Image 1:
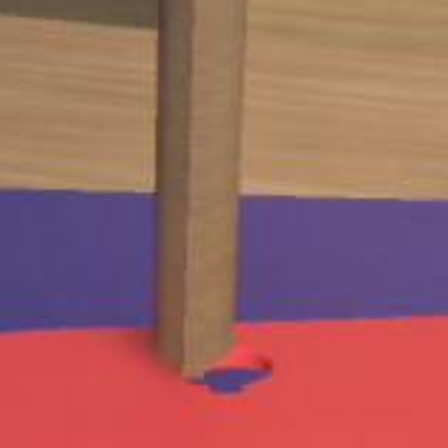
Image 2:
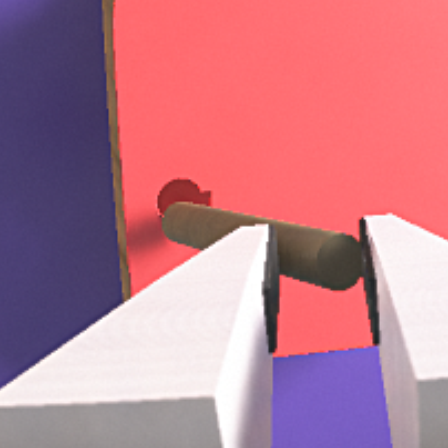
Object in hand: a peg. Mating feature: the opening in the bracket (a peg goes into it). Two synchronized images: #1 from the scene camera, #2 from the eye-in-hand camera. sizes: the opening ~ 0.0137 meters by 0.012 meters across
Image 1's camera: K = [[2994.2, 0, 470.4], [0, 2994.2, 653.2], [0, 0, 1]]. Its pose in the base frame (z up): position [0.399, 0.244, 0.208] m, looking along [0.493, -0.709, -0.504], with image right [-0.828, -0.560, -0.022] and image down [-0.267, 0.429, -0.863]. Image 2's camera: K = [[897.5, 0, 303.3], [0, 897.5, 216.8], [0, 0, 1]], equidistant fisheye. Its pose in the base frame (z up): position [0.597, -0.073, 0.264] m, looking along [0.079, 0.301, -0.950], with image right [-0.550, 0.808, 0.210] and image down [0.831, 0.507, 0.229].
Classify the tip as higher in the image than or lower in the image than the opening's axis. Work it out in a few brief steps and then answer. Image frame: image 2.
Tip at (181, 222), opening at (180, 202)
Gap along the axis ≈ 3.8 mm
Pushed straight in, it lands at (179, 218)
Its miss has a component of 16.4 px down in the image
Scale that way ≈ 3.84 px/mm
Offset = 16.4 / 3.84 = 4.3 mm
Final answer: lower

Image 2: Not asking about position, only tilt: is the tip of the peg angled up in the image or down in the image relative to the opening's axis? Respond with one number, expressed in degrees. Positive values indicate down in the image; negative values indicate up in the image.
+7

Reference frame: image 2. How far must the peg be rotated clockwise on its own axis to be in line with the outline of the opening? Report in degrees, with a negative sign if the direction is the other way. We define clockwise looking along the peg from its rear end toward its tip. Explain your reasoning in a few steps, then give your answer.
Across its tip, its midline runs from (178, 202) to (184, 242)
Matched to the opening, that would run from (179, 201) to (182, 242)
So it's rolled about 4° counterclockwise
Final answer: +4

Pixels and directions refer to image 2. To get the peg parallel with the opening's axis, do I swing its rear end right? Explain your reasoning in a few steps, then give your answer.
Tip at (181, 222)
50 mm back along its center line: (275, 246)
If it were straight, that would be at (201, 282)
The difference has a component of 77.4 px right
At about 4.99 px/mm, that's 77.4 / 4.99 = 15.5 mm
Its rear end leans asin(15.5 / 50) = 18° that way, so its tip points left
Final answer: no
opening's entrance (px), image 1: (226, 367)
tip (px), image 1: (191, 340)
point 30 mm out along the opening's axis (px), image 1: (211, 151)
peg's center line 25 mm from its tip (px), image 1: (196, 192)
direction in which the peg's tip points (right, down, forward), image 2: [-0.50, -0.09, 0.86]
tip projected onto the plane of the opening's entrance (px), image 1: (193, 367)
